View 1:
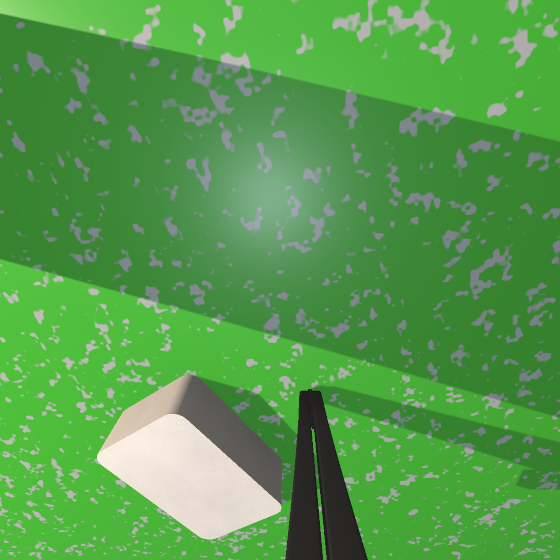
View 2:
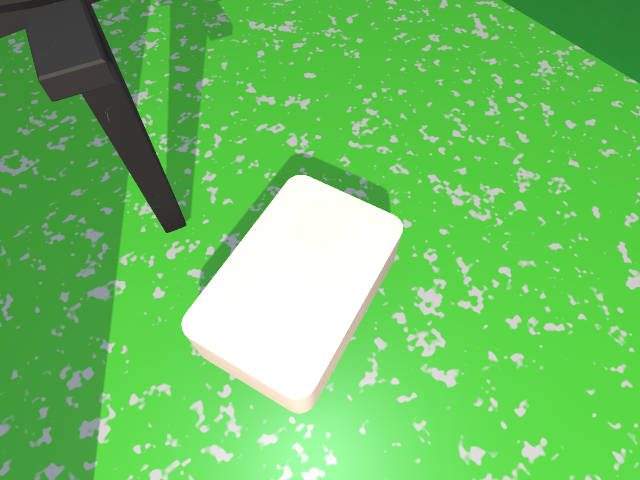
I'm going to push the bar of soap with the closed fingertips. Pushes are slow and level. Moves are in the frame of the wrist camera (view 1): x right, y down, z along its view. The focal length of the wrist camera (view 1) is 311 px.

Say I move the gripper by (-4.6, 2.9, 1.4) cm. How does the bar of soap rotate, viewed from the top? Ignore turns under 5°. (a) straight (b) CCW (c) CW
a

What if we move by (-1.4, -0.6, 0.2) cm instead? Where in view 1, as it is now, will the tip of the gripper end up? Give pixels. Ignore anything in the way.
(282, 383)
